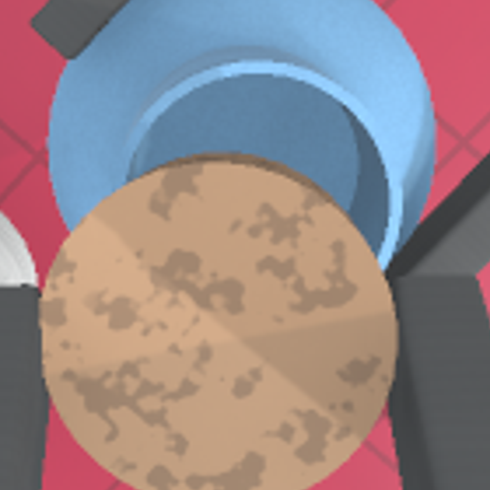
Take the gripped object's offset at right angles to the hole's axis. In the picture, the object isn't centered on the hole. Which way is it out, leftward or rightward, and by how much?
Leftward, 3.4 mm

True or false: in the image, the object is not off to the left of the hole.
False

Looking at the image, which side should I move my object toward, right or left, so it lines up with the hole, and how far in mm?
Right, 3.4 mm

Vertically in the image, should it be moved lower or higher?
Higher

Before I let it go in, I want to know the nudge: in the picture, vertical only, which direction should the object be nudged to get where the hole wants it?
Up

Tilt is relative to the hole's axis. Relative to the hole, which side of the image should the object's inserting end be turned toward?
Left
